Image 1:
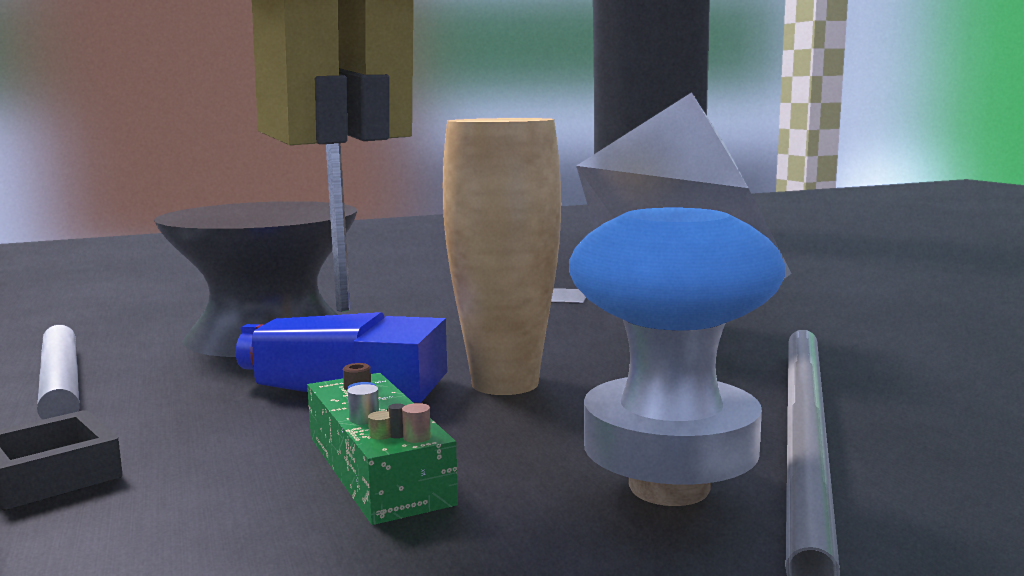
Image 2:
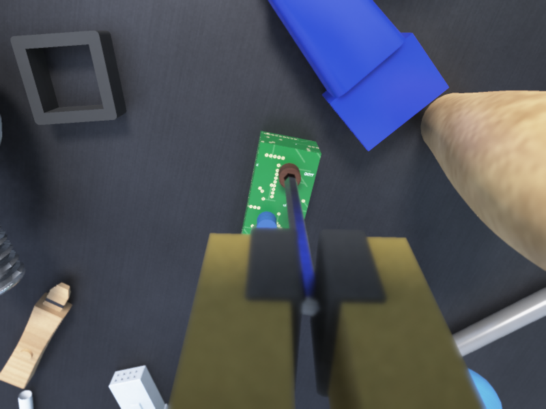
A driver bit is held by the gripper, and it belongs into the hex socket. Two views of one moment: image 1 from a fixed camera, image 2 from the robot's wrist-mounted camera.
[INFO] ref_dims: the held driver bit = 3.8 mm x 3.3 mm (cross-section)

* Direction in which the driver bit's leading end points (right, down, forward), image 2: [-0.01, -0.40, 0.92]
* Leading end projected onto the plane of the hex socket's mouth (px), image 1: [346, 363]
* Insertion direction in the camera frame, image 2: [-0.02, -0.40, 0.92]
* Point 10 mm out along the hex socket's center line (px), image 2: [291, 190]
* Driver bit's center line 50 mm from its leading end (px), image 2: [306, 283]
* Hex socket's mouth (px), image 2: [290, 179]
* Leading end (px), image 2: [290, 182]
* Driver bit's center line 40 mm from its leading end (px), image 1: [334, 158]
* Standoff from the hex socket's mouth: 14.8 mm

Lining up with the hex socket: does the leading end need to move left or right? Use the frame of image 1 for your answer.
Right

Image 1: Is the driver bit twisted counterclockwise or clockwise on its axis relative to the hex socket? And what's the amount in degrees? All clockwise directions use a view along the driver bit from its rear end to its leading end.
0 degrees

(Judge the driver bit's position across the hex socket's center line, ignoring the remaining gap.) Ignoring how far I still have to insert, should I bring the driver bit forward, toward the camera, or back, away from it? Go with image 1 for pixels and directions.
I should bring it forward.
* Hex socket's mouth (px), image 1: [356, 366]
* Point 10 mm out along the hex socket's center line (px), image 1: [354, 330]
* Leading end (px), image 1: [343, 310]
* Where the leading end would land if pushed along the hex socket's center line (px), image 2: [288, 166]

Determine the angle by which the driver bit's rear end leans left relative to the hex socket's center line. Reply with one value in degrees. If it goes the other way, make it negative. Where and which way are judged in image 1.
0
